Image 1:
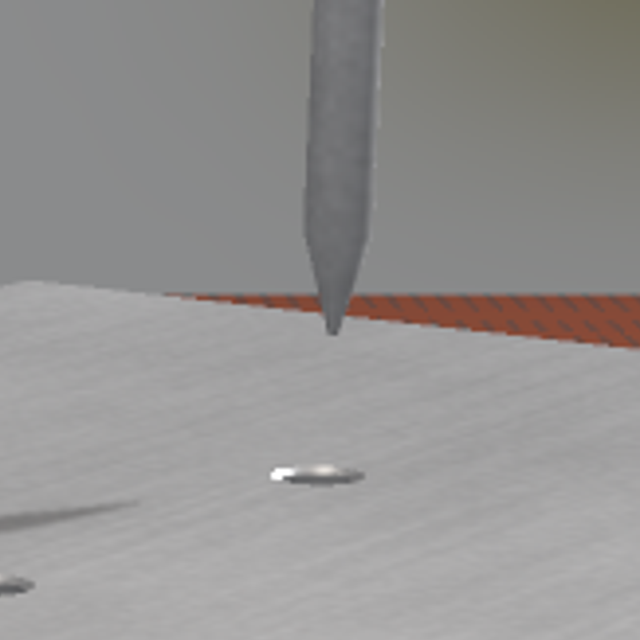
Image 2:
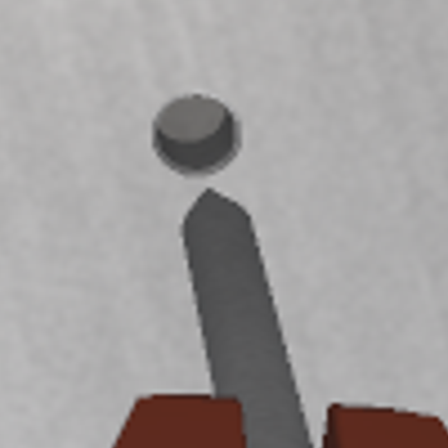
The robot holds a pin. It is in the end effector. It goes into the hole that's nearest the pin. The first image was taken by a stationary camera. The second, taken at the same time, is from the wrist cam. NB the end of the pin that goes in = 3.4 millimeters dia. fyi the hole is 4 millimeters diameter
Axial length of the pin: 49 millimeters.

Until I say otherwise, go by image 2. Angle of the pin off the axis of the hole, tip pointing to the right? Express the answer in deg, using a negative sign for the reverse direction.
2
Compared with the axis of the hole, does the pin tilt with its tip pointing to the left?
No
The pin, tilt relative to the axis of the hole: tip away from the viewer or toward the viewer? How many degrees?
2 degrees toward
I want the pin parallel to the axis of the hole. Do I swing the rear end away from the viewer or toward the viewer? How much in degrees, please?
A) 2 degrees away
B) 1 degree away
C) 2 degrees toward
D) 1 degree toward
C
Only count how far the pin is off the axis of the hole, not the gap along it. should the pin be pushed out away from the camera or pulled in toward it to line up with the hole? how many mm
pulled in toward the camera, 0.8 mm
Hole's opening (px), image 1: (318, 475)
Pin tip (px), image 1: (333, 334)
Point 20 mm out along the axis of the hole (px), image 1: (321, 63)
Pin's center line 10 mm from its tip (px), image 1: (342, 127)
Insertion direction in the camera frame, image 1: [-0.03, 0.95, 0.33]
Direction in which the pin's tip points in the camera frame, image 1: [-0.06, 0.95, 0.31]
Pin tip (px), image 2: (208, 193)
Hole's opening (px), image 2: (197, 134)
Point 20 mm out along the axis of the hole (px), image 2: (241, 268)
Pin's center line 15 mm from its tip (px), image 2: (236, 313)
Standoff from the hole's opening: 6.9 mm
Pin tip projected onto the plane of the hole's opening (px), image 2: (194, 150)
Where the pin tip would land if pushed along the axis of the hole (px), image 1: (332, 473)
